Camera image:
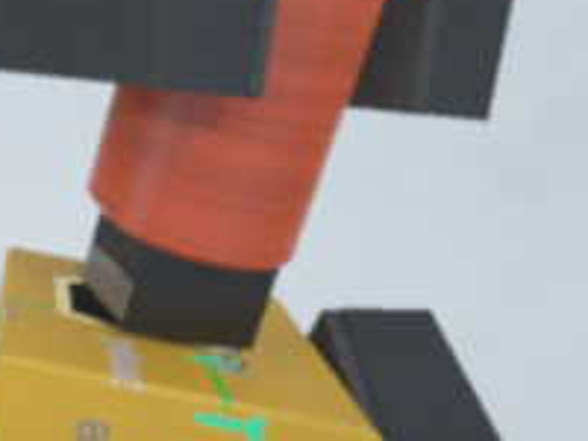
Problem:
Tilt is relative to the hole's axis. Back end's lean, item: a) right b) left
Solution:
a
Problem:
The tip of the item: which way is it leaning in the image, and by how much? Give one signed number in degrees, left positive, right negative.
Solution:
4°
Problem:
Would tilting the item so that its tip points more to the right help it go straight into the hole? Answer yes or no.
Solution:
yes
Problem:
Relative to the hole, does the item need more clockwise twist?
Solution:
Yes.
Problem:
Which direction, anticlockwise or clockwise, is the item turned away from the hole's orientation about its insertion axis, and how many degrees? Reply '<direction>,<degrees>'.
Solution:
anticlockwise,21
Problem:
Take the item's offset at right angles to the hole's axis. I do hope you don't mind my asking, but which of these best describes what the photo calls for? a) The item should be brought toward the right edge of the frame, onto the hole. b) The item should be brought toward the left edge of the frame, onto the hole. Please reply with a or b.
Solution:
b
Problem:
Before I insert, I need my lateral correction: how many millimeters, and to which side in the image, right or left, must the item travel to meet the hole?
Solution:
2.1 mm, left
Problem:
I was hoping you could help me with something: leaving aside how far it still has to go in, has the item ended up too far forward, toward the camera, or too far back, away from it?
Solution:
forward
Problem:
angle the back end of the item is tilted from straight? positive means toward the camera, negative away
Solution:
+5°
